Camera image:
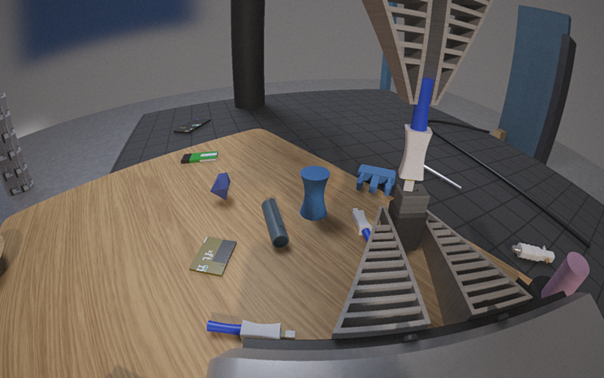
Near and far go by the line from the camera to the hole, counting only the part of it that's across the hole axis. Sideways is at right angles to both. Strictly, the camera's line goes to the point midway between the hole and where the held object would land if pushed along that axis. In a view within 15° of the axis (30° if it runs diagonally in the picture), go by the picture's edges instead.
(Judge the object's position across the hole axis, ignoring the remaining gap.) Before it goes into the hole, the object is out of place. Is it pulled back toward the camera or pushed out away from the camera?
Pulled back

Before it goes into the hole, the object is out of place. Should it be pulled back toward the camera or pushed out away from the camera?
Pushed out

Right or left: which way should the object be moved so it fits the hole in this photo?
right

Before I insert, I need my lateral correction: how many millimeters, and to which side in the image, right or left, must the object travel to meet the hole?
2.3 mm, right
